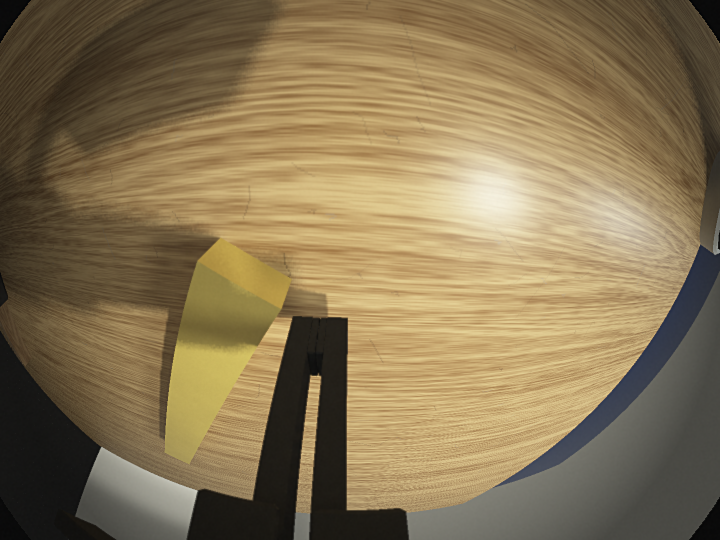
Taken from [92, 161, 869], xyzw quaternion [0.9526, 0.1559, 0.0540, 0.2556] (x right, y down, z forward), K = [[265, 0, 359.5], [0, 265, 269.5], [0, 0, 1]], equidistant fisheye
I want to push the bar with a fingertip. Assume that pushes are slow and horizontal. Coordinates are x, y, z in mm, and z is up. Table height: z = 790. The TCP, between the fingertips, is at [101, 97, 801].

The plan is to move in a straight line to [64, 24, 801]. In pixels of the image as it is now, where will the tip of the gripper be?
[225, 401]

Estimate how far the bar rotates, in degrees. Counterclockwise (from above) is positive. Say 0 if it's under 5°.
0
